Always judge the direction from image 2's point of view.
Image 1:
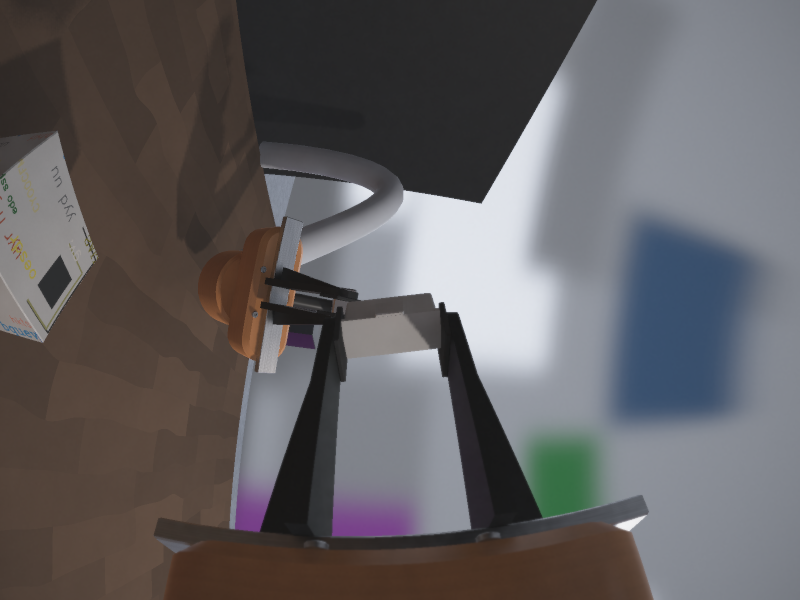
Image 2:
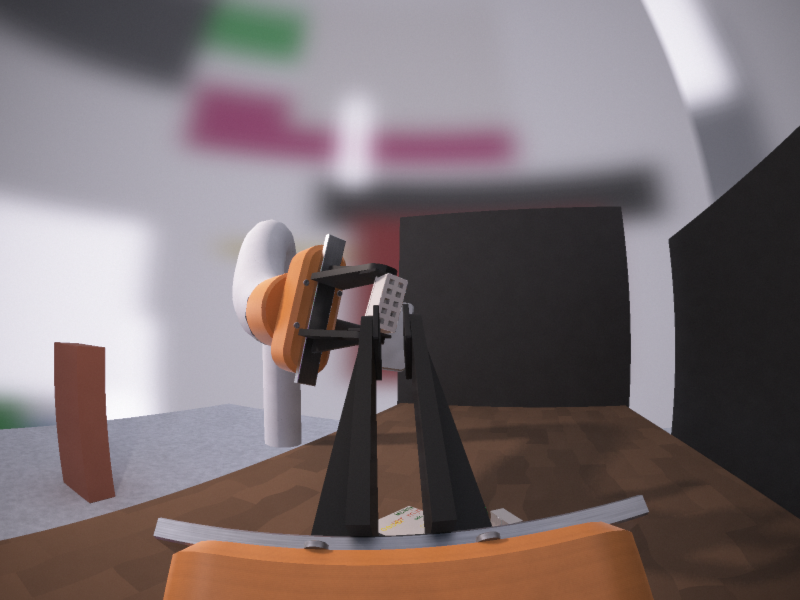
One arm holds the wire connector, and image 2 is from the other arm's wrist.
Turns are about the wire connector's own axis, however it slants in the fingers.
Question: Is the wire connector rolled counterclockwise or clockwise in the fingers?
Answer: Clockwise
